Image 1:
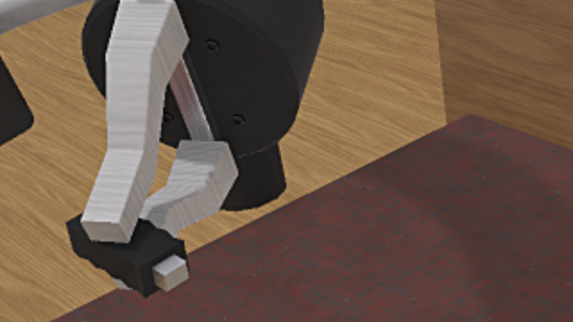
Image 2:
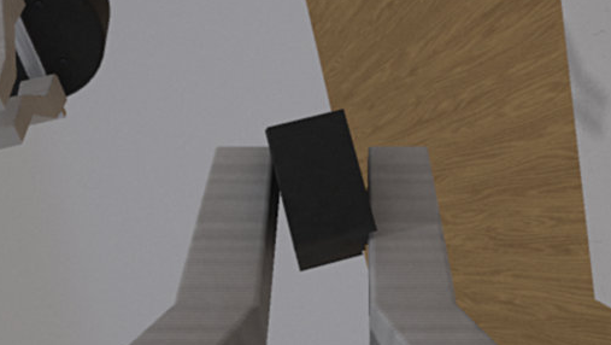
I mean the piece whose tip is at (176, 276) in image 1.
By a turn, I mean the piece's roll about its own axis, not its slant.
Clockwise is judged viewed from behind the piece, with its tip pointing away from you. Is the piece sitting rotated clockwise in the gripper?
No

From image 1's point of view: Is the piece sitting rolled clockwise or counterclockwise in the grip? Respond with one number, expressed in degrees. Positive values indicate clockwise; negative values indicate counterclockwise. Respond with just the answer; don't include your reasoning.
15

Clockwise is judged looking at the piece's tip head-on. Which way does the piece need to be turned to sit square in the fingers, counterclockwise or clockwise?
Counterclockwise
